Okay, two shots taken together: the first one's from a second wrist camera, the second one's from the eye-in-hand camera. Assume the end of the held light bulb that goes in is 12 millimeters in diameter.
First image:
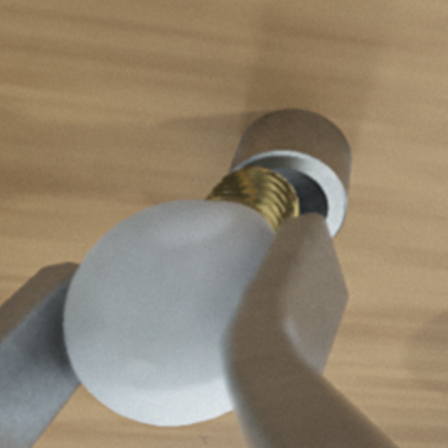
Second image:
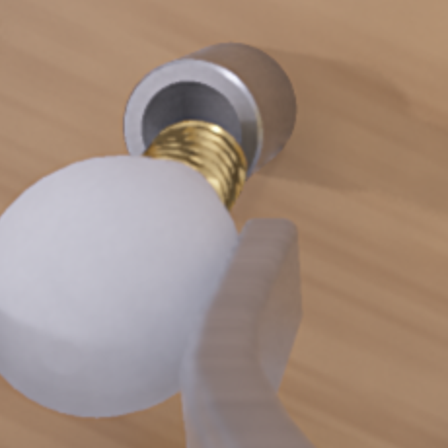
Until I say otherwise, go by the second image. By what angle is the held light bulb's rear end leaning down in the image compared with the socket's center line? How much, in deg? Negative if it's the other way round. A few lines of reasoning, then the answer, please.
Leading end at (198, 165)
30 mm back along its center line: (98, 306)
If it were straight, that would be at (62, 260)
The difference has a component of 46.3 px down in the image
At about 10.96 px/mm, that's 46.3 / 10.96 = 4.2 mm
Its rear end leans asin(4.2 / 30) = 8° that way, so its leading end points up in the image
Answer: +8
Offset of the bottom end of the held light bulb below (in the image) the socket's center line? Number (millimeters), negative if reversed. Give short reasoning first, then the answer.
Leading end at (198, 165), socket at (190, 131)
Gap along the axis ≈ 3.4 mm
Pushed straight in, it lands at (209, 157)
Its miss has a component of 25.7 px down in the image
Scale that way ≈ 8.06 px/mm
Offset = 25.7 / 8.06 = 3.2 mm
Answer: +3.2
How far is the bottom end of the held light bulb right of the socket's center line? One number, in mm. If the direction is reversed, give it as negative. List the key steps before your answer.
Leading end at (198, 165), socket at (190, 131)
Gap along the axis ≈ 3.4 mm
Pushed straight in, it lands at (209, 157)
Its miss has a component of 17.7 px right
Scale that way ≈ 8.0 px/mm
Offset = 17.7 / 8.0 = 2.2 mm
Answer: +2.2
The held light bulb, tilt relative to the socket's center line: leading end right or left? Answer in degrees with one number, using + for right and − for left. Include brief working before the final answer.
Leading end at (198, 165)
30 mm back along its center line: (98, 306)
If it were straight, that would be at (62, 260)
The difference has a component of 31.1 px right
At about 10.97 px/mm, that's 31.1 / 10.97 = 2.8 mm
Its rear end leans asin(2.8 / 30) = 5° that way, so its leading end points left
Answer: -5
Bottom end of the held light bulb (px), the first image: (257, 205)
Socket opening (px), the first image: (283, 207)
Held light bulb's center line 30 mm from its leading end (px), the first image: (171, 329)
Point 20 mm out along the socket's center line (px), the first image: (263, 295)
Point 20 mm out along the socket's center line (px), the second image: (110, 179)
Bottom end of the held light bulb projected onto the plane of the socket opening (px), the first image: (260, 192)
